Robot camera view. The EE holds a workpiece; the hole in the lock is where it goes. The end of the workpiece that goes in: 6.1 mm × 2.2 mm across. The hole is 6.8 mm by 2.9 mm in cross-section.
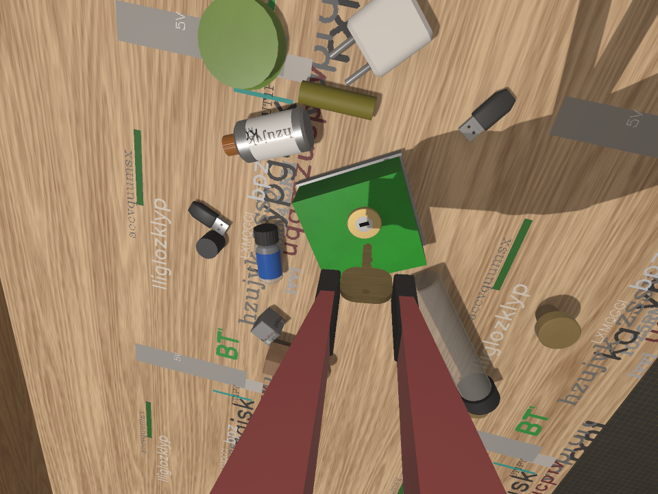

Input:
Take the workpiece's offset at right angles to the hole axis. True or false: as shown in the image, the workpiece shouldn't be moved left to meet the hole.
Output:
False
